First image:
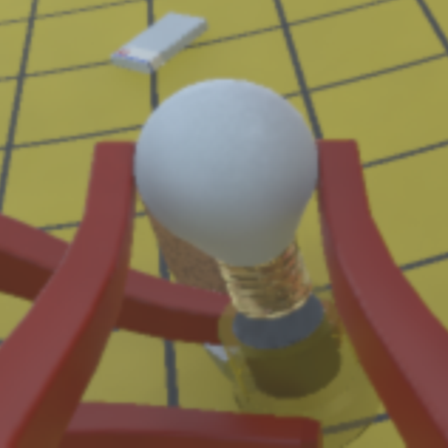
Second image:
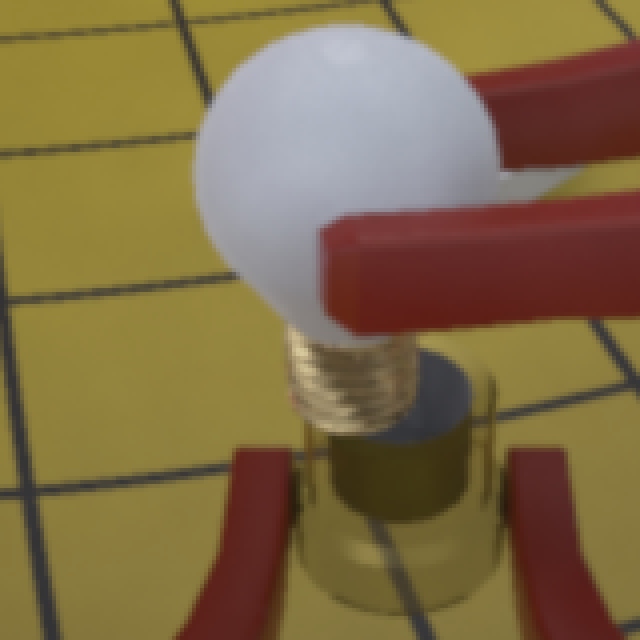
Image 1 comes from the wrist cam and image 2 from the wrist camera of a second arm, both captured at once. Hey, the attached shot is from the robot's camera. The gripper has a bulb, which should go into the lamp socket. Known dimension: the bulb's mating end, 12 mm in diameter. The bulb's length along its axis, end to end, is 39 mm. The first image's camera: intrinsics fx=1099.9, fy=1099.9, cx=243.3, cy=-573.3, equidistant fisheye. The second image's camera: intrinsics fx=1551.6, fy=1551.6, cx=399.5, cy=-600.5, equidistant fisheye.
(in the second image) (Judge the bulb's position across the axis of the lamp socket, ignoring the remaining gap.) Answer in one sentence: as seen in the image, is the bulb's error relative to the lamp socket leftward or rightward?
Its error is leftward.

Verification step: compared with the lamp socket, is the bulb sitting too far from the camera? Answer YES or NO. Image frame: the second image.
NO

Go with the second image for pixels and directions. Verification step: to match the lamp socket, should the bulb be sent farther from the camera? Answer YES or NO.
YES
